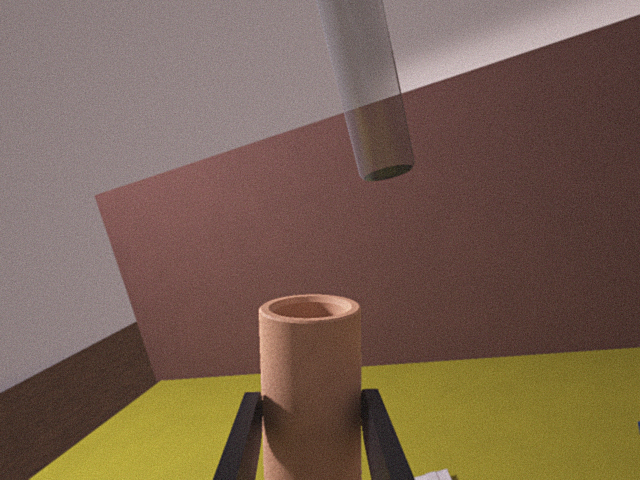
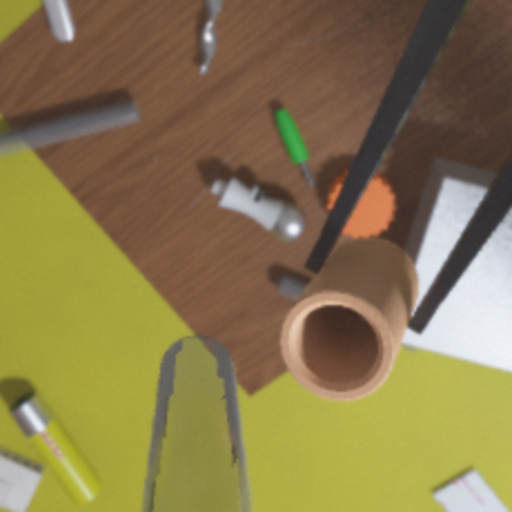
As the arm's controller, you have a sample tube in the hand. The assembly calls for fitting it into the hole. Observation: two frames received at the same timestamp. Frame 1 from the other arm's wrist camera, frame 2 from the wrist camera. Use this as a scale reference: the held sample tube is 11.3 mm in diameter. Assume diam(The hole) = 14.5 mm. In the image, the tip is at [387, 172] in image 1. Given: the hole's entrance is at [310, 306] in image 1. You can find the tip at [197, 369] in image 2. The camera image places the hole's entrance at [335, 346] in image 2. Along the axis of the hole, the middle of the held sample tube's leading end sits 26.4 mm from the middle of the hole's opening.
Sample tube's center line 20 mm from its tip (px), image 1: [364, 69]
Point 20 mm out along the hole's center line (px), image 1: [308, 205]
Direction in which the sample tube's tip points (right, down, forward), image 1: [0.27, 0.90, 0.34]
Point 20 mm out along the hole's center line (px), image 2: [309, 393]
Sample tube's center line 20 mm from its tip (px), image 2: [197, 417]
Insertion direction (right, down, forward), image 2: [0.31, -0.21, 0.93]
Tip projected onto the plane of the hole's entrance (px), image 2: [247, 313]
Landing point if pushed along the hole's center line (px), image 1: [387, 300]

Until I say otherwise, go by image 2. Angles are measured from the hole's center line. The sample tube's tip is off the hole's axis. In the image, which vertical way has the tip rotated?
Down

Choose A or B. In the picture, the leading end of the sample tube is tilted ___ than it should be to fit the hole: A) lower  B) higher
A

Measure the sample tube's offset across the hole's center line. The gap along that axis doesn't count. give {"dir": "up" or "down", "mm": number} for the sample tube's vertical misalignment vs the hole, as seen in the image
{"dir": "up", "mm": 4.3}

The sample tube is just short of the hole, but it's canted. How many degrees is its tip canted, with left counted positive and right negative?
+20°
